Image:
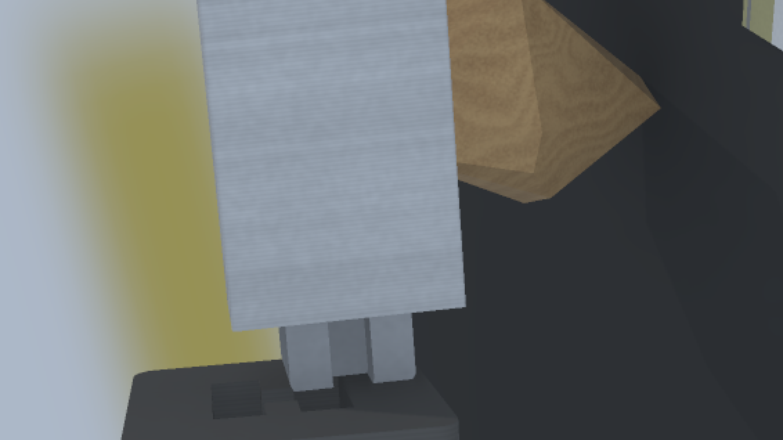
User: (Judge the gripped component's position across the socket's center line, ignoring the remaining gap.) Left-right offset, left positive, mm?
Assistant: -5.7 mm
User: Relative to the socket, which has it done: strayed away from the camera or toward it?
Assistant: away
